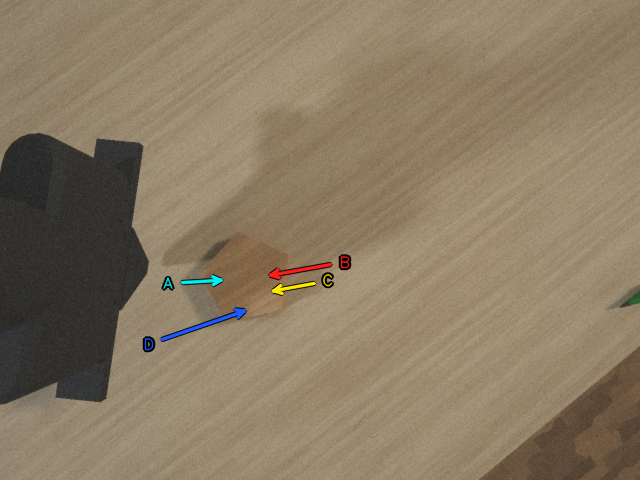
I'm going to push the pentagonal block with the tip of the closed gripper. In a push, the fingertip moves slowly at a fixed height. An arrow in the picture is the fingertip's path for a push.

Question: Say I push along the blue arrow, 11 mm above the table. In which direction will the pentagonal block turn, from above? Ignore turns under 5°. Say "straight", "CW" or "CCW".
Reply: CCW
